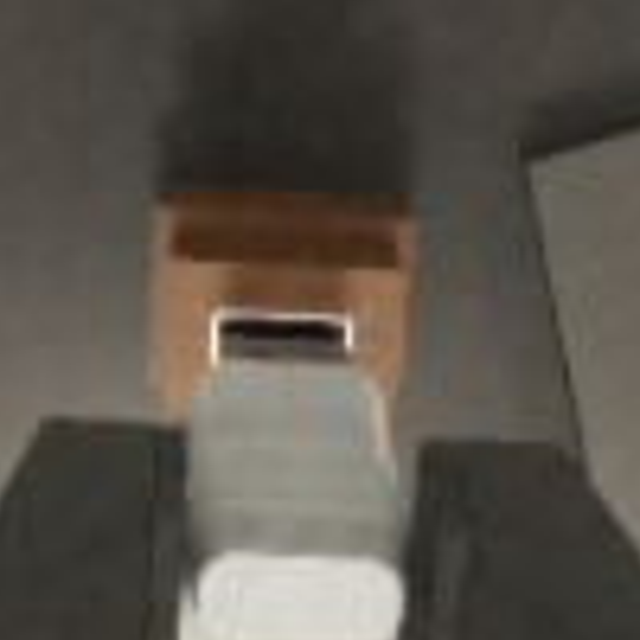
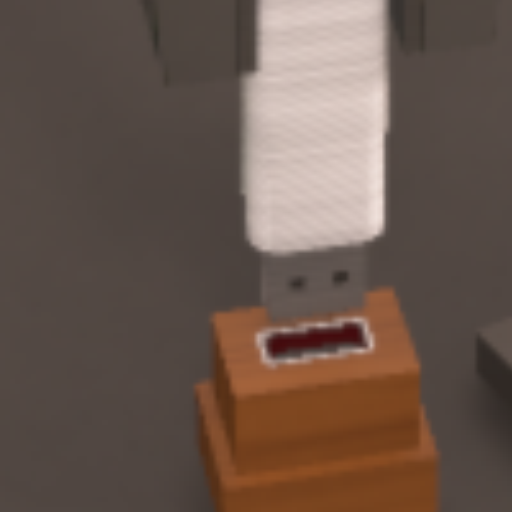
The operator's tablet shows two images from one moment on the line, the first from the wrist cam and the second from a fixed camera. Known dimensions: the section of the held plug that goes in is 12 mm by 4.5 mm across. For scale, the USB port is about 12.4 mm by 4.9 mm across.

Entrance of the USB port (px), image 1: (281, 343)
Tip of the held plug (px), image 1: (282, 361)
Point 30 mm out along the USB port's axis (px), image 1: (288, 450)
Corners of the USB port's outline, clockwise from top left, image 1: (219, 315), (346, 322), (341, 370), (216, 364)
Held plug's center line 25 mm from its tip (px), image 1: (288, 454)
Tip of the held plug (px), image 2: (314, 304)
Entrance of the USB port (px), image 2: (315, 341)
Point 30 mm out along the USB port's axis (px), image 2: (314, 149)
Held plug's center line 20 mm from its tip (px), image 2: (314, 175)
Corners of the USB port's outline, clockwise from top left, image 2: (261, 335), (360, 321), (369, 347), (269, 362)
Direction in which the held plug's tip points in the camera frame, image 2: [-0.01, 0.81, 0.59]
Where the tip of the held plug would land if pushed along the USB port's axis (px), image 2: (314, 341)
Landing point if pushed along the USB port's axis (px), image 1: (280, 343)
